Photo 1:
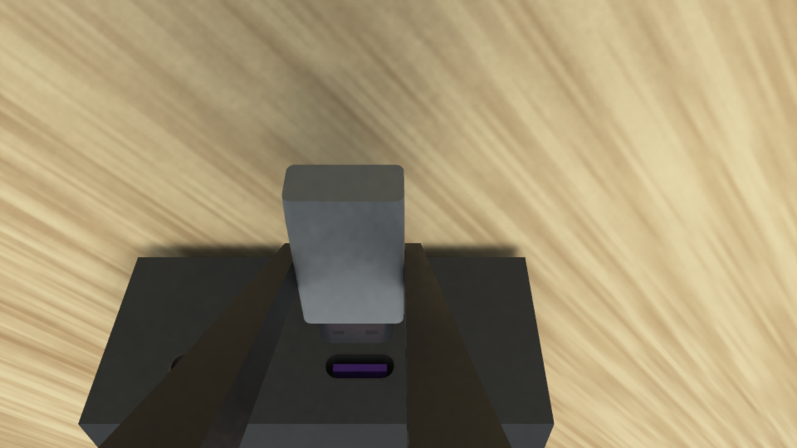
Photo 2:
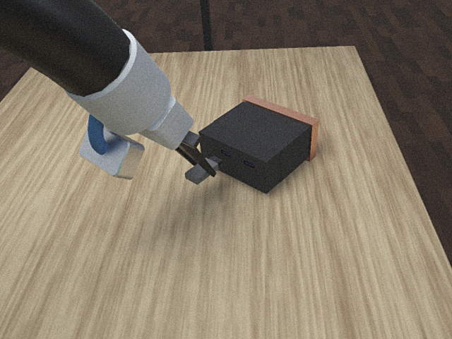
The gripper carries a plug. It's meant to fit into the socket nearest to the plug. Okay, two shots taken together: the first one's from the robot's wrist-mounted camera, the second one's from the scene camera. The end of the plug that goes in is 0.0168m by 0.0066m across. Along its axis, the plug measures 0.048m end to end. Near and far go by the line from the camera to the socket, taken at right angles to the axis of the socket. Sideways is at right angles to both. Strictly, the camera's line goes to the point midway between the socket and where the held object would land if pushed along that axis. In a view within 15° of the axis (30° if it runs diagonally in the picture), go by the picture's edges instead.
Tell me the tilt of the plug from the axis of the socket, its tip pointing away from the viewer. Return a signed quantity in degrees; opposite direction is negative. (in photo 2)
0
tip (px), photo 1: (356, 331)
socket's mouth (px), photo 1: (359, 366)
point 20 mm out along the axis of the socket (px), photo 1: (355, 321)
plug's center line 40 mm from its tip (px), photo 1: (346, 212)
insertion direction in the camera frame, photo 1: [0.00, 0.68, 0.74]
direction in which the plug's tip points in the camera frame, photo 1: [0.00, 0.68, 0.74]
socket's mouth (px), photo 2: (225, 153)
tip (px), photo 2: (217, 159)
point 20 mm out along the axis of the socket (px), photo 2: (215, 161)
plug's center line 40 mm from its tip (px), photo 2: (195, 175)
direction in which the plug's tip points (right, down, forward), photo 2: [0.65, -0.51, 0.56]
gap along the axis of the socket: 16 mm
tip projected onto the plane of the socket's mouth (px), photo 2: (225, 153)
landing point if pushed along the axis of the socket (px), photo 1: (359, 365)
